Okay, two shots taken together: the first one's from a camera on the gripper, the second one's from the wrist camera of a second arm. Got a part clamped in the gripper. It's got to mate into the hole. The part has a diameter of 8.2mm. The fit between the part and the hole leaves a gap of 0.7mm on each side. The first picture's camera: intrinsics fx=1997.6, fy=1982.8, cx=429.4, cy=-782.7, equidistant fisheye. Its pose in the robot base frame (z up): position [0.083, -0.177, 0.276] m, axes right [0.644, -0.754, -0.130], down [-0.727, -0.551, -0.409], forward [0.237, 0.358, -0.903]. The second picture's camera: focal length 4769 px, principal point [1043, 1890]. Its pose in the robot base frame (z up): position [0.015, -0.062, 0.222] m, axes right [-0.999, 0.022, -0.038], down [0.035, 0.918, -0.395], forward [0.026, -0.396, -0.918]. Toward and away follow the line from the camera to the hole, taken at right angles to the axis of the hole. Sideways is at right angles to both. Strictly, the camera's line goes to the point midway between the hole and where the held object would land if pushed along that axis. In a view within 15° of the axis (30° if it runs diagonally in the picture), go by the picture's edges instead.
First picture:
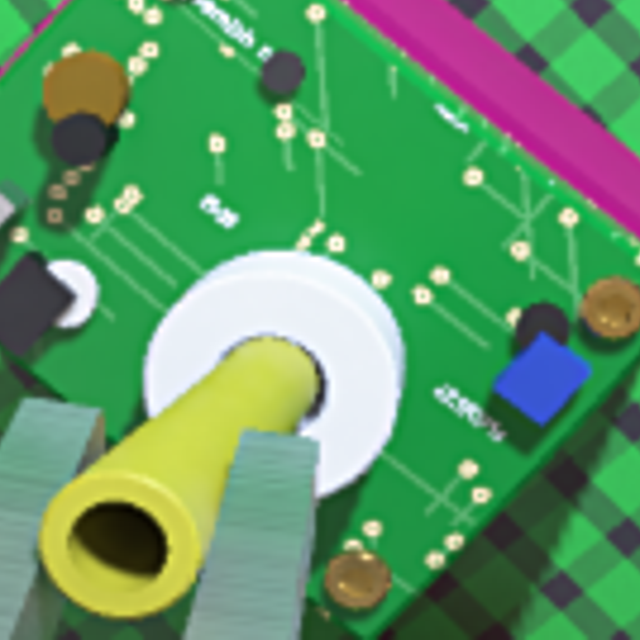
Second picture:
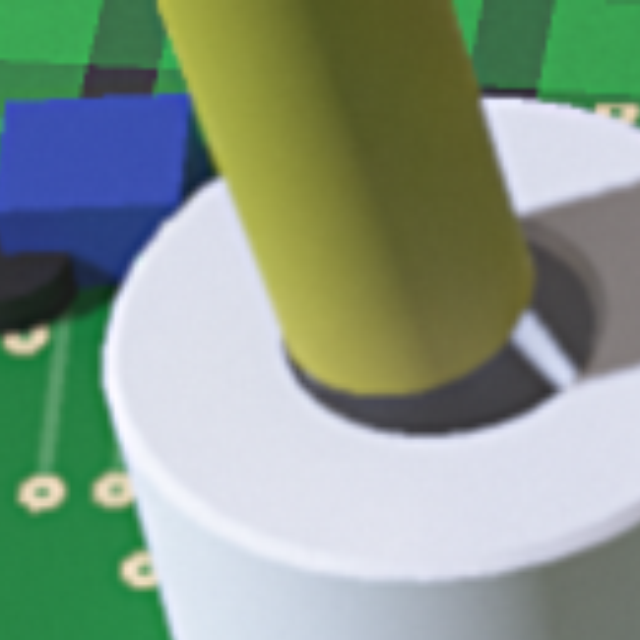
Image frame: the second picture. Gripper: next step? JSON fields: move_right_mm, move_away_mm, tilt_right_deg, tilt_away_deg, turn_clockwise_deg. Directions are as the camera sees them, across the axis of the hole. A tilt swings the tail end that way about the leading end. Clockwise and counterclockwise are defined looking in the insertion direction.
{"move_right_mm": 1.0, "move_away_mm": 0.4, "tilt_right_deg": 6, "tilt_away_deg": 3, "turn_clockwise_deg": 0}
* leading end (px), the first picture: [268, 383]
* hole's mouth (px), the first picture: [269, 390]
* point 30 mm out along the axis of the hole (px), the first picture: [219, 484]
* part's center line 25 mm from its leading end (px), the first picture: [232, 423]
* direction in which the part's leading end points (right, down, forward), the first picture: [0.03, 0.44, 0.90]
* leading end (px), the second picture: [405, 295]
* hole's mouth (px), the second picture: [444, 321]
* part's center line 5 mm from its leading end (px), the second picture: [365, 174]
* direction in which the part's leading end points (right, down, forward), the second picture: [0.13, 0.44, 0.89]
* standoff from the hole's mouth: 2 mm
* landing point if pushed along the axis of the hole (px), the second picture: [413, 335]
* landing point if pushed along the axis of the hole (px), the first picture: [270, 379]
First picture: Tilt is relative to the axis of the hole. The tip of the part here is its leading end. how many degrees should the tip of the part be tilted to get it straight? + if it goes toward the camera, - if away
+6°
